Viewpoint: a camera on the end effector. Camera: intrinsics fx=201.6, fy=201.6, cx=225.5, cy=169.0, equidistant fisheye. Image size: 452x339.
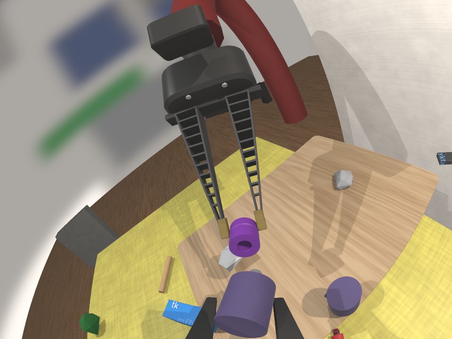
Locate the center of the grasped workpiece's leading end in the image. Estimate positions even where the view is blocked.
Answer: x=255, y=272
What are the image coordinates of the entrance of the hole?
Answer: x=244, y=246
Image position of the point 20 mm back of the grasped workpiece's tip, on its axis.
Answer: x=249, y=296
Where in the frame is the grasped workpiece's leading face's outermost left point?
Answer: x=250, y=272
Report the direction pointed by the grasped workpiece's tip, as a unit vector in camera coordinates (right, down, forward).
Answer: [0.30, -0.38, 0.88]
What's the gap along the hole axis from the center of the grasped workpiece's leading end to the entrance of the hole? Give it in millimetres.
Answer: 22 mm
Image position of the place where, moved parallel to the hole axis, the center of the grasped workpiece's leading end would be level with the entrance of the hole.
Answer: x=254, y=251
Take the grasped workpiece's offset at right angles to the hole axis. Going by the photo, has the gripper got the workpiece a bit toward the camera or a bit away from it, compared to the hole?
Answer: A bit away from the camera, 6 mm.
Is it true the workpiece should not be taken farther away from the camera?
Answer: Yes
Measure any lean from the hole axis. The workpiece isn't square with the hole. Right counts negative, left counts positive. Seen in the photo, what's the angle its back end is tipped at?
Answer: 14°
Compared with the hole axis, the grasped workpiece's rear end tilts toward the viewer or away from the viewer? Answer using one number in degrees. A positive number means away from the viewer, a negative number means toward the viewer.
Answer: 2
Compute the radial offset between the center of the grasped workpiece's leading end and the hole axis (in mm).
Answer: 9
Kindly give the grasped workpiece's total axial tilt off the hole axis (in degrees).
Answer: 14
